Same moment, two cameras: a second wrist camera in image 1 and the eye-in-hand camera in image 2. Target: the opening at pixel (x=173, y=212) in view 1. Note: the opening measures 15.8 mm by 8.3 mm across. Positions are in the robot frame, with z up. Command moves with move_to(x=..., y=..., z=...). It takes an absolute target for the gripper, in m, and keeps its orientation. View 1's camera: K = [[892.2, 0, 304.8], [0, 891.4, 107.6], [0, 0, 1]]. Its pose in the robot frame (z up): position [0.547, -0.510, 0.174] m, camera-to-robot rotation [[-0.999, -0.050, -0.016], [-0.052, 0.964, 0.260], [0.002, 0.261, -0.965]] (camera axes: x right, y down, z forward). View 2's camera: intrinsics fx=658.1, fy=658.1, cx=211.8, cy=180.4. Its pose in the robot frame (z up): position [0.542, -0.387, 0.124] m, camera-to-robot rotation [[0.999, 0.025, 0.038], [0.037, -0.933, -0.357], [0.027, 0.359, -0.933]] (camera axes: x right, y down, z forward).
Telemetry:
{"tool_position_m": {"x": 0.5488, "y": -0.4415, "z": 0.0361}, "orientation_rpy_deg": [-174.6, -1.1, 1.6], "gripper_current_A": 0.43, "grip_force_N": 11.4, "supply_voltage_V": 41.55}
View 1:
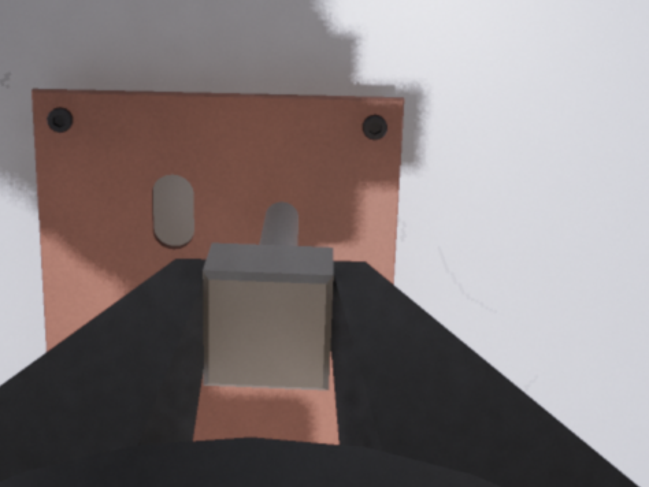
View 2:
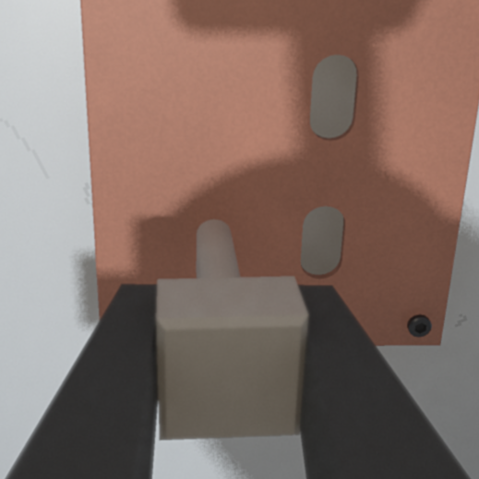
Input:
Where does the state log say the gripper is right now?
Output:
{"x": 0.5488, "y": -0.4415, "z": 0.0361}
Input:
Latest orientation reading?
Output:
[-174.6, -1.1, 1.6]
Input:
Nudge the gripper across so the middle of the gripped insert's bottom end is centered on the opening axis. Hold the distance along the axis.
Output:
move_to(x=0.5704, y=-0.4424, z=0.0361)
